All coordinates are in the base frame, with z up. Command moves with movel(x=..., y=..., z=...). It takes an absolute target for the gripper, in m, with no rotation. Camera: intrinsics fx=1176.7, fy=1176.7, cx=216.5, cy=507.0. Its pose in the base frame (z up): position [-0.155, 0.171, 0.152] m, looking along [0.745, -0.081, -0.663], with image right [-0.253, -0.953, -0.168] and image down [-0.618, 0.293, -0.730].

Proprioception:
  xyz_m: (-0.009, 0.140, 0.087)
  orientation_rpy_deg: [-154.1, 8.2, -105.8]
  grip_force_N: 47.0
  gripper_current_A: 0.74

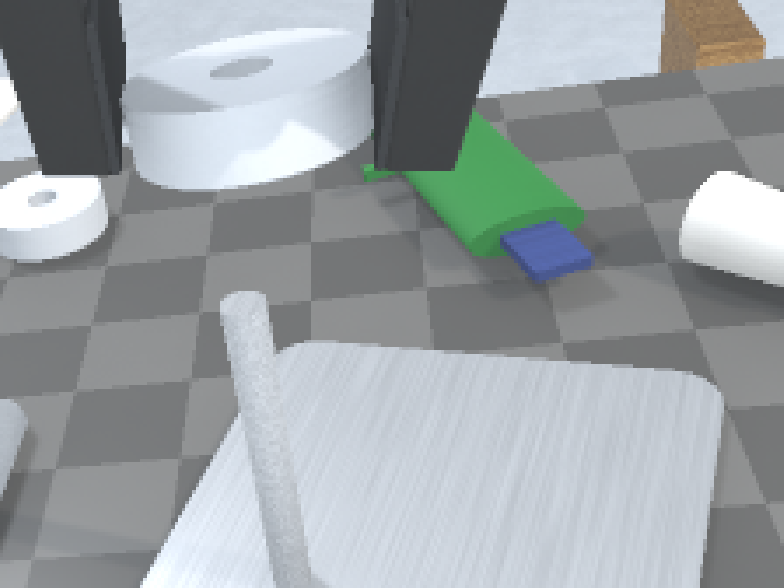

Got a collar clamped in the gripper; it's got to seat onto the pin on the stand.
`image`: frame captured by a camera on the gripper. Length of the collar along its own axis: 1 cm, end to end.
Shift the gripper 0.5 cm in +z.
movel(x=-0.009, y=0.140, z=0.092)
